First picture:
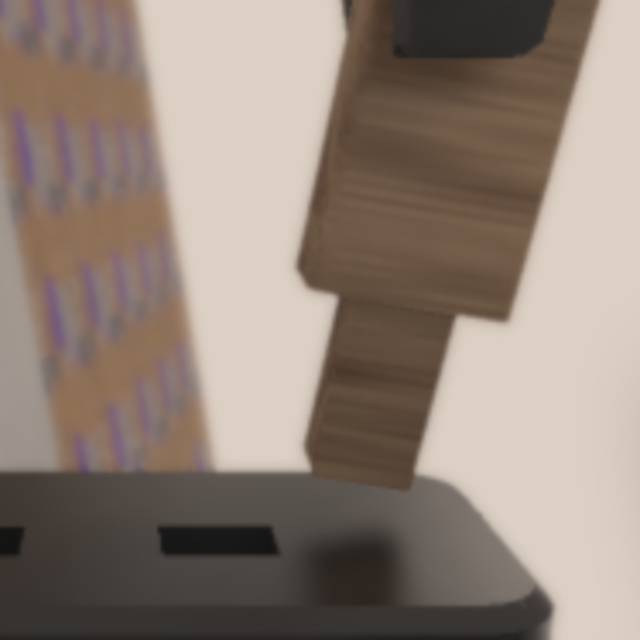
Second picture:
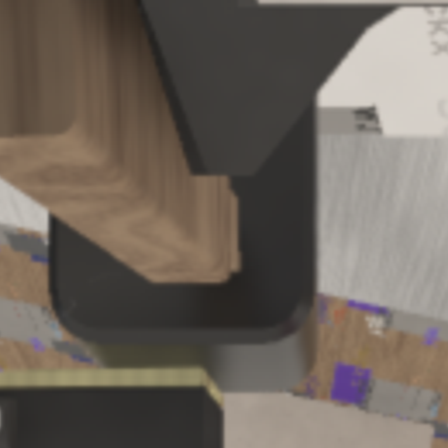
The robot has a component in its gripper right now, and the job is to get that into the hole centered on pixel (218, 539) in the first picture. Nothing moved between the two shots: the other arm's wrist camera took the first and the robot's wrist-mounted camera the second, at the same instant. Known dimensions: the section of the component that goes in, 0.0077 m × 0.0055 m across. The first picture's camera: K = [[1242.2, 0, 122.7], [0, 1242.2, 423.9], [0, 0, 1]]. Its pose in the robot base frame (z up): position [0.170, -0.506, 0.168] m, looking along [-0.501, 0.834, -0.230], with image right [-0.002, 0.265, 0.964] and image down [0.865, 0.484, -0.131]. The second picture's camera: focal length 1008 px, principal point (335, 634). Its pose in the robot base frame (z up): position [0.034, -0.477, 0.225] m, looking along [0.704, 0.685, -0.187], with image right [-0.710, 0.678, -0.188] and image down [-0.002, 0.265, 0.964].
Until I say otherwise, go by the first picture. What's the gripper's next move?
Swing the component's rear end 10° left and 4° away from the camera, pivoting on its leading end. Shift the component 10.0 mm left and 8.4 mm toward the camera. Then slide it straight in.

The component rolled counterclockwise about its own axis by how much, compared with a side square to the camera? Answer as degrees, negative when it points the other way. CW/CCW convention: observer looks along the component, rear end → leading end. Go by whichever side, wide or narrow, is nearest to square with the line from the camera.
+14
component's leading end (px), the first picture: (354, 471)
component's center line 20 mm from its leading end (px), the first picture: (417, 218)
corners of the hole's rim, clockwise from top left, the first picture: (159, 525), (270, 525), (280, 555), (162, 555)
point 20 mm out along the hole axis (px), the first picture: (223, 266)
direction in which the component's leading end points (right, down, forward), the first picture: [-0.17, 0.93, 0.34]
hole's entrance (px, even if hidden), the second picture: (158, 153)
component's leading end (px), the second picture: (215, 236)
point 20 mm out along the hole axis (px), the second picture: (122, 54)
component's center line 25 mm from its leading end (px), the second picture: (159, 174)
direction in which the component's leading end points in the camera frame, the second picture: [0.08, -0.17, 0.98]
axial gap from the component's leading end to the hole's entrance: 3.1 mm
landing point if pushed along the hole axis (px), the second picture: (218, 247)
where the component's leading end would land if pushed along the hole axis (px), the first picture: (352, 508)

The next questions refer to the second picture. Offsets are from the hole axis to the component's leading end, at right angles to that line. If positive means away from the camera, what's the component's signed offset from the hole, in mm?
-12.7 mm

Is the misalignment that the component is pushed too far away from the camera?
No
